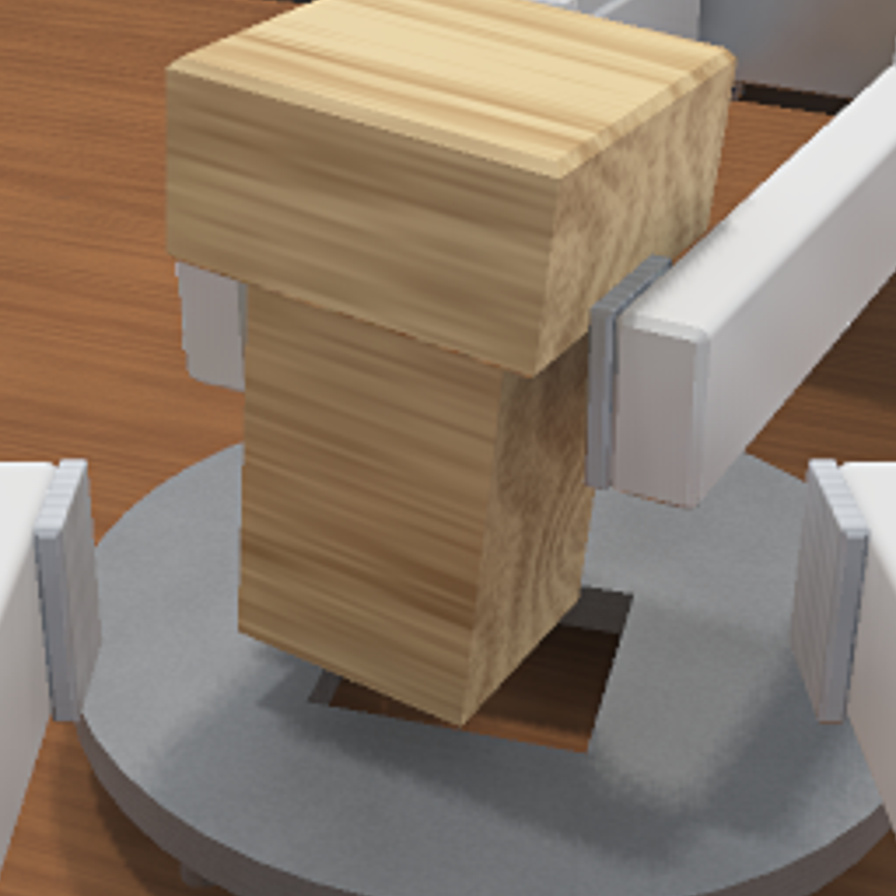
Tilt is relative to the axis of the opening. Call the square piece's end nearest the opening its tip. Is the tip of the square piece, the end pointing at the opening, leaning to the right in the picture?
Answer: No
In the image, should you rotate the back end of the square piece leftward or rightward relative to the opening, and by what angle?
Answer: Leftward, 3°
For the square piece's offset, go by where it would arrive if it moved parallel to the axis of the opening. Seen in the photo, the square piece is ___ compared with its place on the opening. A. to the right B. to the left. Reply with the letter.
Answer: B
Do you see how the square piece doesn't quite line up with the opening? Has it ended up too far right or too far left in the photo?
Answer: It's ended up too far left.
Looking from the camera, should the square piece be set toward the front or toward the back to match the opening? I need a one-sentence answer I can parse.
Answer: It should be set toward the back.
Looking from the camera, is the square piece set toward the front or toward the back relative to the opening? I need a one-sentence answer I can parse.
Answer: It is set toward the front.
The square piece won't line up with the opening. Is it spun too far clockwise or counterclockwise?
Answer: It's spun 15° too far clockwise.
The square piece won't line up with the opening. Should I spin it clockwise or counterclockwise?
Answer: Spin it 15° counterclockwise.
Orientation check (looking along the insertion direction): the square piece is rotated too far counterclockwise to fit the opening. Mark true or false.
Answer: False
